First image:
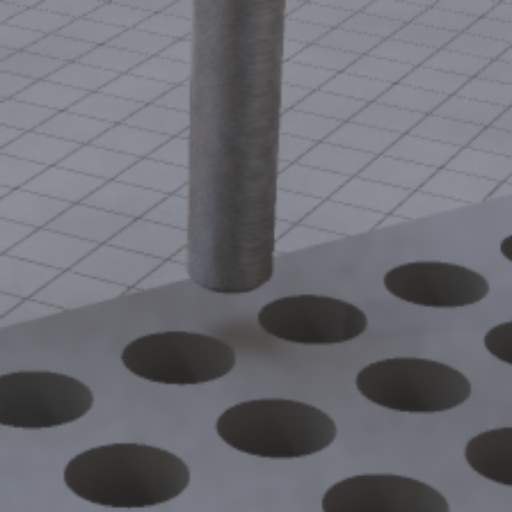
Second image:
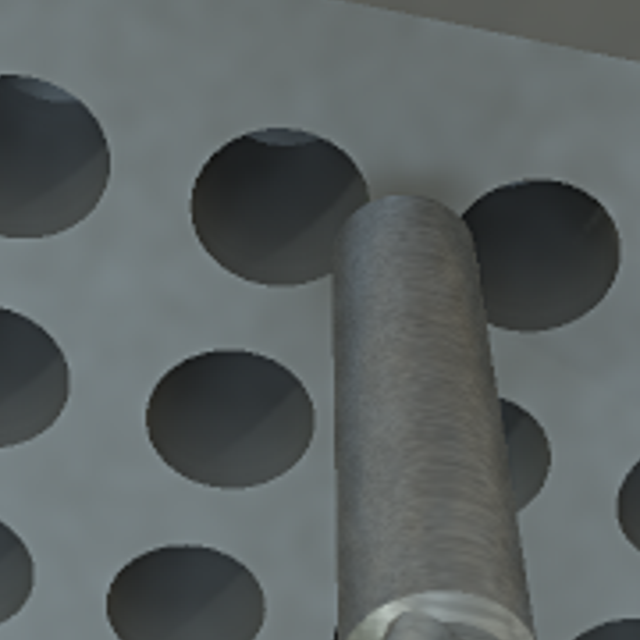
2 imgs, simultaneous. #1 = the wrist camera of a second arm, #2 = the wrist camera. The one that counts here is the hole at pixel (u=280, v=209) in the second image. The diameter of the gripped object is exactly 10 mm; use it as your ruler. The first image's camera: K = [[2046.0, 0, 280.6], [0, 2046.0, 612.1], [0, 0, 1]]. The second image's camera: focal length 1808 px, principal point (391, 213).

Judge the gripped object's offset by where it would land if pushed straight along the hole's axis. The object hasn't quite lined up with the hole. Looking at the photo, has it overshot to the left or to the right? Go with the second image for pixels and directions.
It has overshot to the right.
